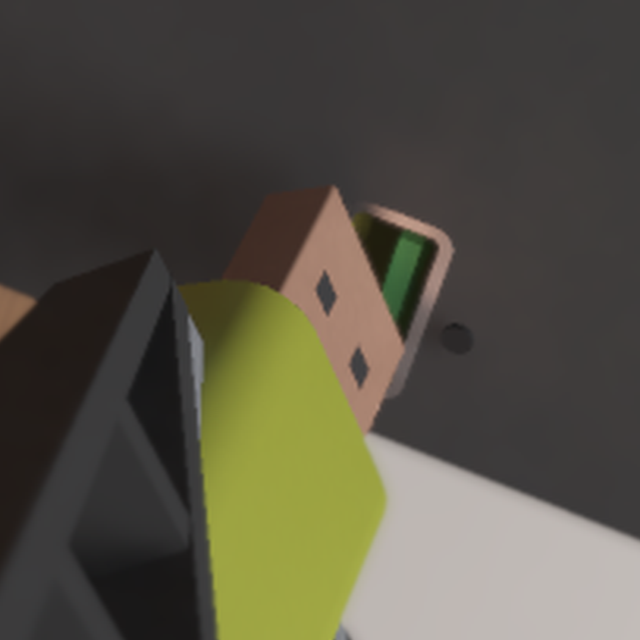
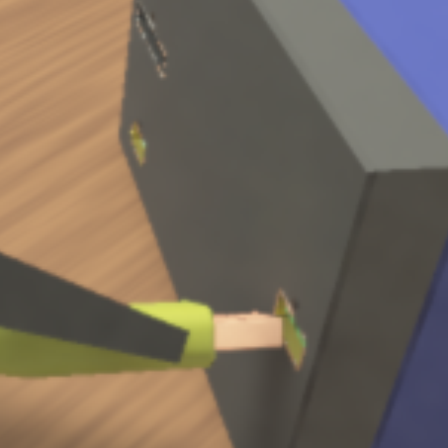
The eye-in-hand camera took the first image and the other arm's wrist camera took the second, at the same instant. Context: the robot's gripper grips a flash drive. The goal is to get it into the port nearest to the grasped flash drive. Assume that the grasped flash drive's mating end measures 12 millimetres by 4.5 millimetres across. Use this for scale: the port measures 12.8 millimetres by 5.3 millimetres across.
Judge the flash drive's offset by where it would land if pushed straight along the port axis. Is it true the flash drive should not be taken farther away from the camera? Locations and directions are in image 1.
No

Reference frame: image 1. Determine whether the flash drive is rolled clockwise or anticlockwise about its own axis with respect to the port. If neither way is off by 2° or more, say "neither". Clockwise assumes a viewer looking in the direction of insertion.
anticlockwise

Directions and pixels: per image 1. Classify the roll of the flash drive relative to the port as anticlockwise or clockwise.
anticlockwise
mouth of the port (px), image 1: (372, 303)
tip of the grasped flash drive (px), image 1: (337, 272)
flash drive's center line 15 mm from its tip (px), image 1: (252, 445)
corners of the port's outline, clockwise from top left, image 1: (356, 207), (442, 241), (387, 391), (308, 359)
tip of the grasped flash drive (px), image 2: (270, 329)
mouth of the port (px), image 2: (289, 329)
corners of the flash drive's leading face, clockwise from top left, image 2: (258, 313), (283, 319), (283, 346), (258, 339)
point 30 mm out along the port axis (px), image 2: (108, 340)
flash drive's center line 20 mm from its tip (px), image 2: (152, 336)
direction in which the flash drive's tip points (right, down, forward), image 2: [1.00, -0.06, 0.07]
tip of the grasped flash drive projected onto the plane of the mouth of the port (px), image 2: (281, 328)
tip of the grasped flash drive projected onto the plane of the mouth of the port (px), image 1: (347, 252)

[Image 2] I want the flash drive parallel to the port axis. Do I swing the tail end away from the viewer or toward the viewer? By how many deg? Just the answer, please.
0°
